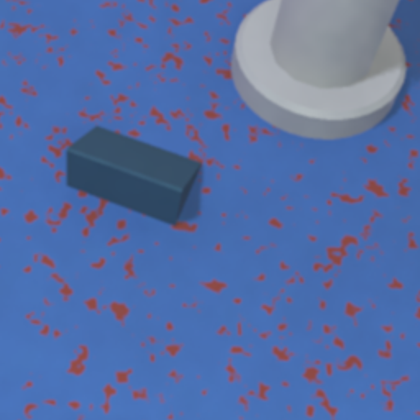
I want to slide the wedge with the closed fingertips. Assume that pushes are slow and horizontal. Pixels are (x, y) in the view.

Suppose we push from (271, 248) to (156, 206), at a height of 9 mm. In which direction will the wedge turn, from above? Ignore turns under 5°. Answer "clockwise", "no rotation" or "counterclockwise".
clockwise
